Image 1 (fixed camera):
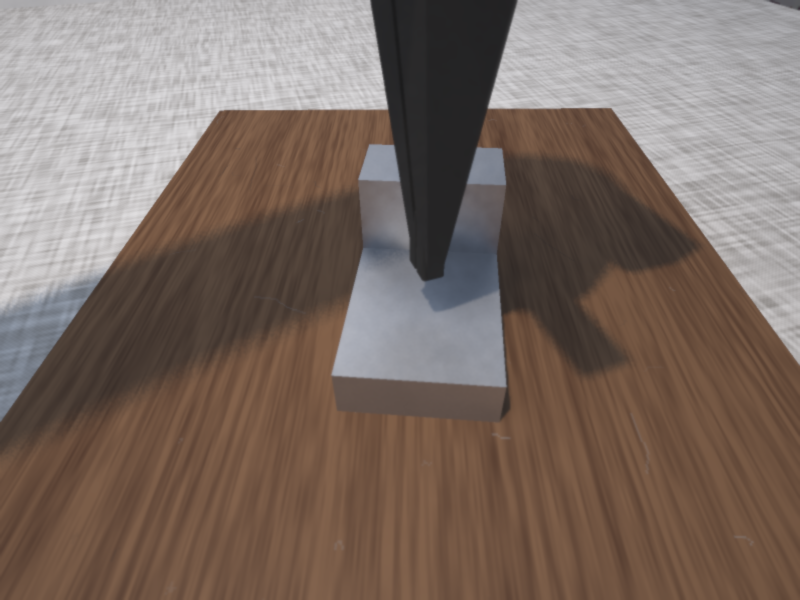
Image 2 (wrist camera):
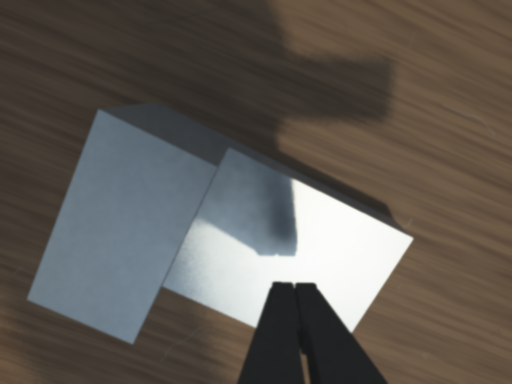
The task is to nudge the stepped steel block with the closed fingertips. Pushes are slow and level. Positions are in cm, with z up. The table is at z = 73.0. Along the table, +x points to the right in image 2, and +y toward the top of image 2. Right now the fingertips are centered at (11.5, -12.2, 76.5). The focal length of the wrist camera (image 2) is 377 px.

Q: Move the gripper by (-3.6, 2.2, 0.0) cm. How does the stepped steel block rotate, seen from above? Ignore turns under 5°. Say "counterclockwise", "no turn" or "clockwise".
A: no turn
